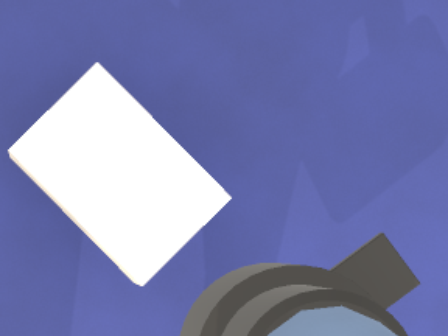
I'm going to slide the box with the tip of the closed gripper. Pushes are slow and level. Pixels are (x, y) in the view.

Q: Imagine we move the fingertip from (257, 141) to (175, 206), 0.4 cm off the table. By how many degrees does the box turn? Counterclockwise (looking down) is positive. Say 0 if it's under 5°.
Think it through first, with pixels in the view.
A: In the view, it goes mostly left.
The center of mass is at (116, 176).
The push's line passes below the center of mass.
Pushing left, below the center of mass, turns it clockwise.
Answer: -31
